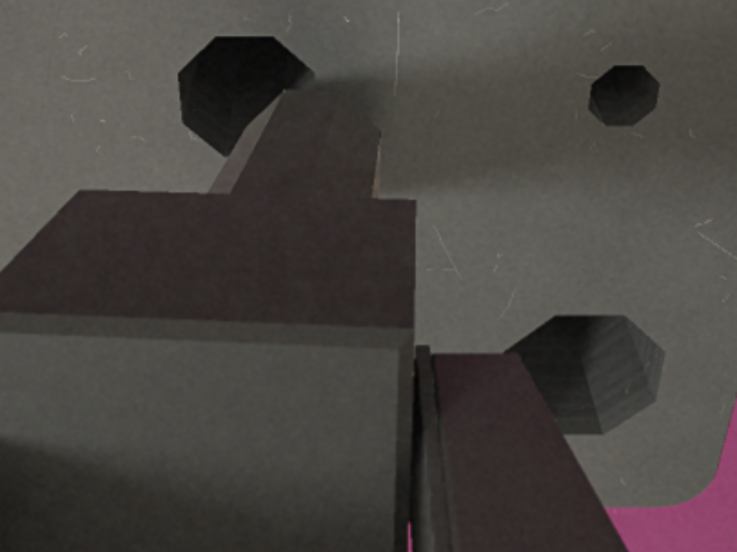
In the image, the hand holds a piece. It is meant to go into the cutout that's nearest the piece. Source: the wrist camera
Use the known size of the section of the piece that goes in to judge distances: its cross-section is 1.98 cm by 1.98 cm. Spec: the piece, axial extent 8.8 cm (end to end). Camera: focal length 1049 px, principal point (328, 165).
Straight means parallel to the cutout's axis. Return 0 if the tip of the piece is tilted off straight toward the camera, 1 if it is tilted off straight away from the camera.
1

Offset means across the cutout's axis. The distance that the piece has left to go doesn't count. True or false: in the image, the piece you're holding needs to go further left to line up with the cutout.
True

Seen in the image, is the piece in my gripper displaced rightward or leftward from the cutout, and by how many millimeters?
Rightward, 10.6 mm

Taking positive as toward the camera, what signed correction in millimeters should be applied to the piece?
+5.6 mm

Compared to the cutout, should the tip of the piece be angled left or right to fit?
Left.
